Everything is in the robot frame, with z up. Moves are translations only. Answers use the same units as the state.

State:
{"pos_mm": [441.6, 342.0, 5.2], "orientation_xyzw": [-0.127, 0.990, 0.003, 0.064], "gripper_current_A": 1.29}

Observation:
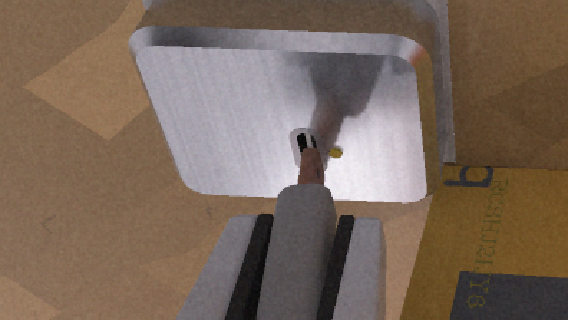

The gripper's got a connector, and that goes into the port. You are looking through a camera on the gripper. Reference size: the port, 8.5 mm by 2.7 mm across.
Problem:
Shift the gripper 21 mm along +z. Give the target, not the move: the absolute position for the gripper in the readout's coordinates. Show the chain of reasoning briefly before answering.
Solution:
Now at [441.6, 342.0, 5.2]
Move by [0.0, 0.0, 21.0]
x: 441.6 + 0.0 = 441.6
y: 342.0 + 0.0 = 342.0
z: 5.2 + 21.0 = 26.2
Answer: [441.6, 342.0, 26.2]
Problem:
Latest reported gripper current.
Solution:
1.29 A
